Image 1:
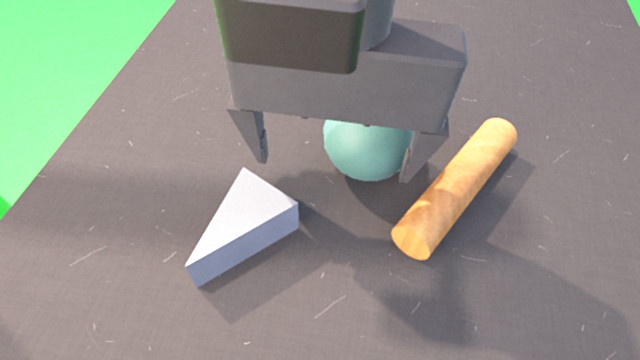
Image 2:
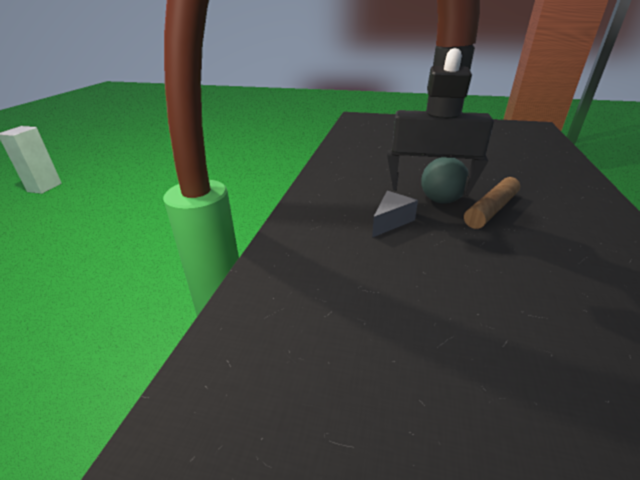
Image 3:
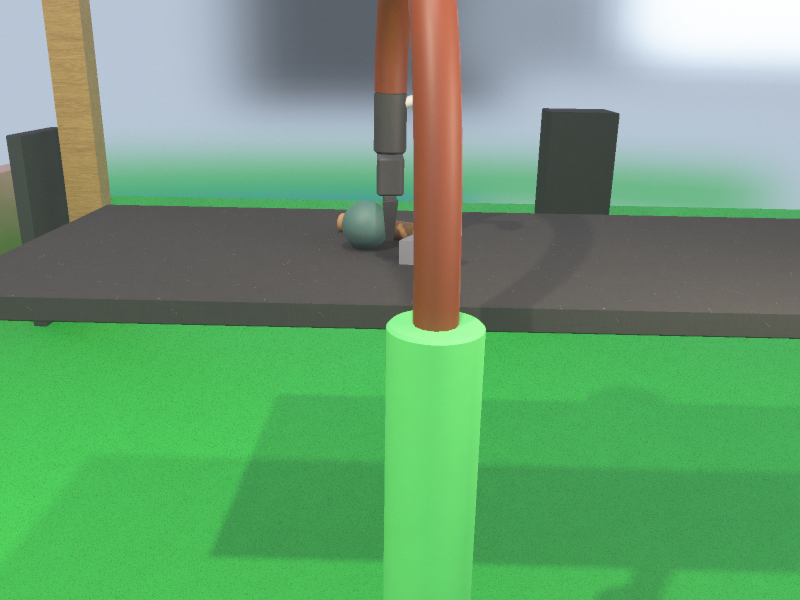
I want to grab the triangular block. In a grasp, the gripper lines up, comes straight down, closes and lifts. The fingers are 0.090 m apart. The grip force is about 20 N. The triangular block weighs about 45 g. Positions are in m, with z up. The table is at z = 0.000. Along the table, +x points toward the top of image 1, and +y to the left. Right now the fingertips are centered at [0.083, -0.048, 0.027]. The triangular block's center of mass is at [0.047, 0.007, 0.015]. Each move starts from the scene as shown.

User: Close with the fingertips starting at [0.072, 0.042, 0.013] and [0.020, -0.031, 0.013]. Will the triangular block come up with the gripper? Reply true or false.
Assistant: true

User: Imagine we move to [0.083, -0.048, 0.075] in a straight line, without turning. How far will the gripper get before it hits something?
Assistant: All the way

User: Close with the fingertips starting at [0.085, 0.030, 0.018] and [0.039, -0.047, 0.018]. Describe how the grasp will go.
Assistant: It's held firmly, and lifts cleanly.

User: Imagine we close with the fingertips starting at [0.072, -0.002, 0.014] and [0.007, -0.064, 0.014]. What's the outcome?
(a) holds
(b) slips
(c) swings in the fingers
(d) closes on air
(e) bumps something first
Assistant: e

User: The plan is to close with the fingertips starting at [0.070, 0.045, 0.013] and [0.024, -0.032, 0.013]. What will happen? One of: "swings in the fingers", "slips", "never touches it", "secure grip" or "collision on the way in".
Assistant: secure grip

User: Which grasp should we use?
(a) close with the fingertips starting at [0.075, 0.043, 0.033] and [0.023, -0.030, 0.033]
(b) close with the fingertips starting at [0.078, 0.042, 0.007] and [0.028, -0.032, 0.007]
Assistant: (b)

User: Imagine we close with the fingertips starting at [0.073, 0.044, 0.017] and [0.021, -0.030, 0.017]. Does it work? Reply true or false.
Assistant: true
